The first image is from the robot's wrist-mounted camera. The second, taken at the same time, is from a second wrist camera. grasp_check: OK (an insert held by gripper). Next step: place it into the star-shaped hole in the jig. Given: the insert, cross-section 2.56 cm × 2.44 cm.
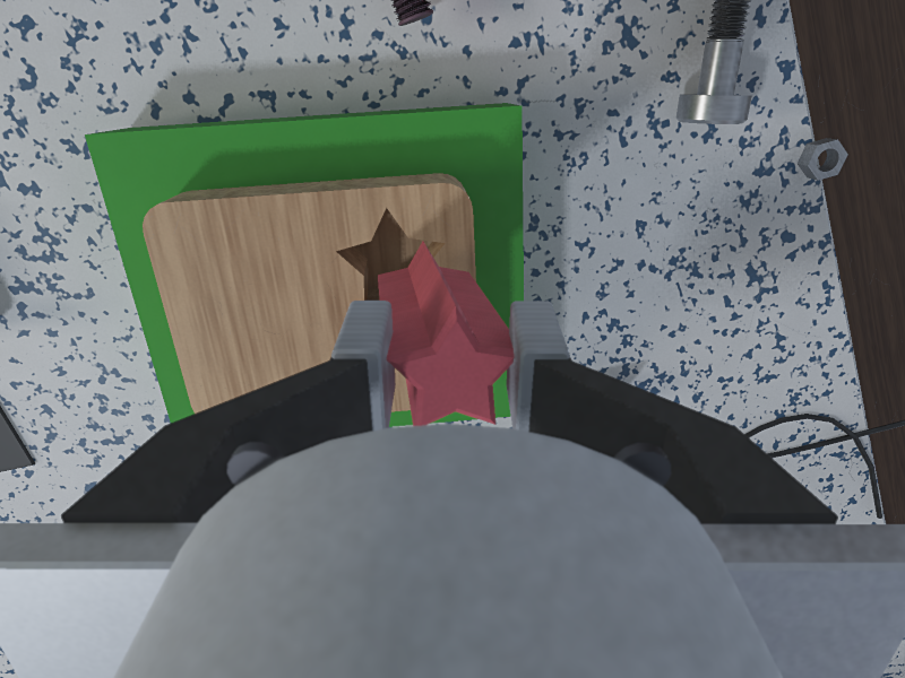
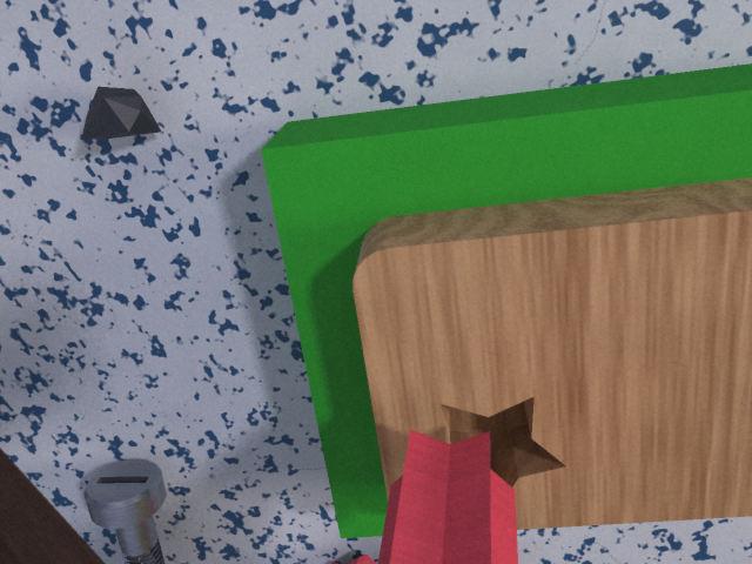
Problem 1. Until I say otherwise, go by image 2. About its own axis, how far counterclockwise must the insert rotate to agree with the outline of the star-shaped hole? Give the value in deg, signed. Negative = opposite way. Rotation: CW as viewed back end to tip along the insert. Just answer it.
4

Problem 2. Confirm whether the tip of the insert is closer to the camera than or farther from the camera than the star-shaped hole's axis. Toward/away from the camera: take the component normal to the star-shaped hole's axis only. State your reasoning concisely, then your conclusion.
Image 2: tip at [451, 468], star-shaped hole at [491, 452]
Image 1: tip at [423, 286], star-shaped hole at [392, 264]
Let g be the gap along the axis, d the offset away from image 2's camera, and s the offset to the right in image 2
s ≈ -8.7 mm
In image 2 it looks 2.4 mm out along the axis: 0.61 g + 0.79 d + 0.04 s = 2.4
In image 1 it looks 5.3 mm out along the axis: 0.28 g - 0.94 d + 0.17 s = 5.3
Solving: g = 10.0 mm, d = -4.2 mm
So: closer

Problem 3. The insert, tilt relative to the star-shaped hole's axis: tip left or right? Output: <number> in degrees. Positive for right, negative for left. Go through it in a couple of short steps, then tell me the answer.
Tip at [451, 468]
20 mm back along its center line: [446, 544]
If it were straight, that would be at [454, 540]
The difference has a component of 8.4 px left
At about 5.54 px/mm, that's 8.4 / 5.54 = 1.5 mm
Its back end leans asin(1.5 / 20) = 4° that way, so its tip points right
So: 4

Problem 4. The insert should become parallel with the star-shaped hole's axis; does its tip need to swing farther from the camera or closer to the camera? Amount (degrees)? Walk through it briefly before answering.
Tip at [451, 468]
20 mm back along its center line: [446, 544]
If it were straight, that would be at [454, 540]
The difference has a component of 4.6 px farther from the camera
At about 4.24 px/mm, that's 4.6 / 4.24 = 1.1 mm
Its back end leans asin(1.1 / 20) = 3° that way, so its tip points closer to the camera
So: 3° farther

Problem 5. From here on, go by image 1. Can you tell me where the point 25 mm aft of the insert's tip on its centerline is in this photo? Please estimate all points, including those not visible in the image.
[433, 313]

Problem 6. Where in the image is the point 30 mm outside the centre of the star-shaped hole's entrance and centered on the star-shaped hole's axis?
[389, 298]

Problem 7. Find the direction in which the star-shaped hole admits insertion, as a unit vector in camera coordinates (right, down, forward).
[-0.07, -0.40, 0.91]

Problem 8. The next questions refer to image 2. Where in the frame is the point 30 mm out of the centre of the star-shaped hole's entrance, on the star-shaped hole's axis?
[504, 555]

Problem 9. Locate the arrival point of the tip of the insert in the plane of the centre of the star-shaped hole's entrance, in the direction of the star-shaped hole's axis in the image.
[450, 438]

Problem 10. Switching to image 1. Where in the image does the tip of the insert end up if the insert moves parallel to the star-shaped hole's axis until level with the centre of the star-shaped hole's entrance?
[422, 276]

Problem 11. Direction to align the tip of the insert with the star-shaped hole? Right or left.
left

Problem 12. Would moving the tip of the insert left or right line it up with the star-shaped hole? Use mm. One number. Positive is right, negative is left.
-9.1
